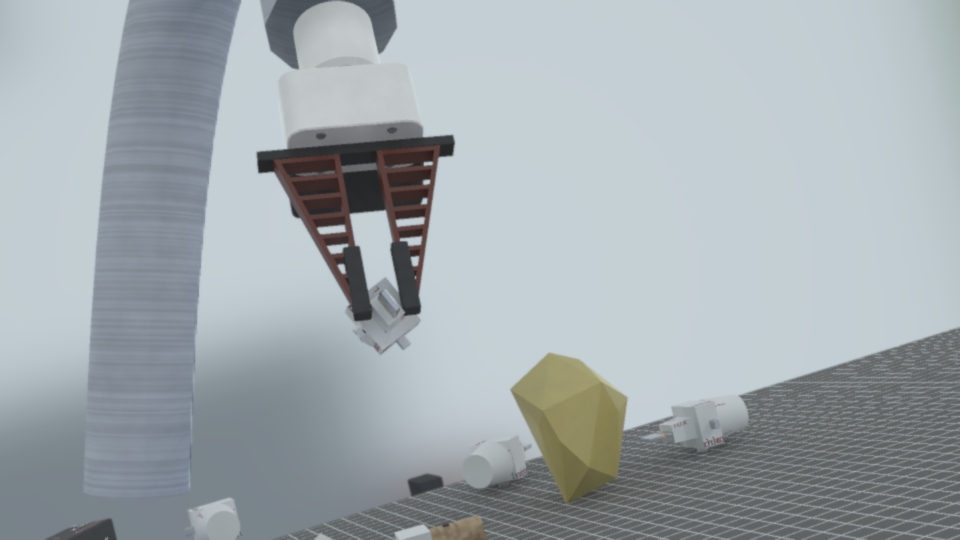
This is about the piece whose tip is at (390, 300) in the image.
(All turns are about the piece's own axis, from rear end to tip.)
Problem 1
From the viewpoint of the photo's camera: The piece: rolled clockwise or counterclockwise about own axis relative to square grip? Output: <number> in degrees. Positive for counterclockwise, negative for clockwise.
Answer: 32
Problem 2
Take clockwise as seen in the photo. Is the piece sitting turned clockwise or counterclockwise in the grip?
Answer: Counterclockwise
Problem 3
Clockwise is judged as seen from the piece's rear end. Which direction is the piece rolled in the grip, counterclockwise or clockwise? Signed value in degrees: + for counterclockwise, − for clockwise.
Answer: -32
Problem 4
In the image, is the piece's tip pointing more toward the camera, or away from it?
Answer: Toward
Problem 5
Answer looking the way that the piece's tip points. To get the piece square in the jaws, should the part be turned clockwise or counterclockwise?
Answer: Counterclockwise
